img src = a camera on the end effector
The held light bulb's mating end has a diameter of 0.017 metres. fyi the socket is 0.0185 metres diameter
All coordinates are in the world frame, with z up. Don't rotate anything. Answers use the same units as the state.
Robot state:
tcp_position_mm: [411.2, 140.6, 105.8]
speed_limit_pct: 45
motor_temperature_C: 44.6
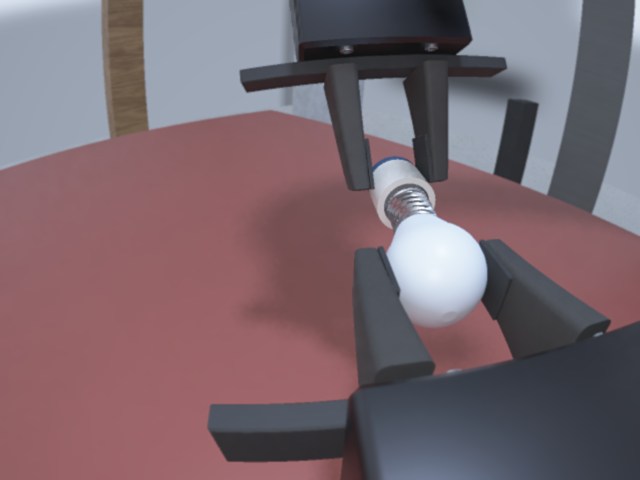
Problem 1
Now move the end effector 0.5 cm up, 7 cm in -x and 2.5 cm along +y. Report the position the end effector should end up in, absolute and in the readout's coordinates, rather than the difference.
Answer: [341.2, 165.6, 110.8]
